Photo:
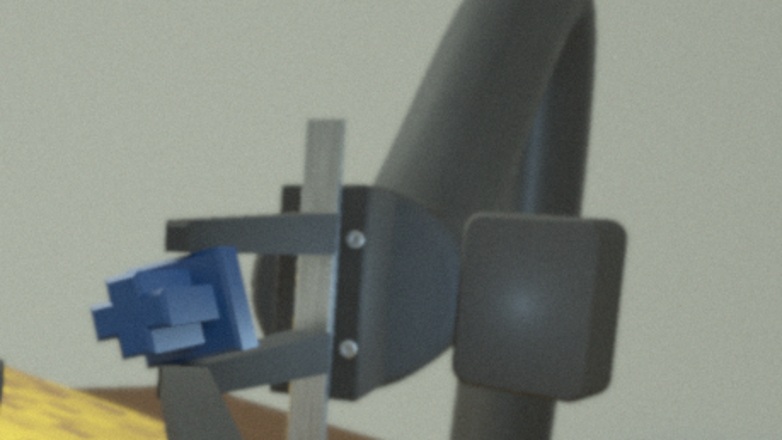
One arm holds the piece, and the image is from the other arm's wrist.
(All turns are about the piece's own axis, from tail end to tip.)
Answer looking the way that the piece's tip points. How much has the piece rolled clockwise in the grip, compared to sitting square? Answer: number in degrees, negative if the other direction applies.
16.7
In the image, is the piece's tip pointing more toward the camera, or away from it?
toward
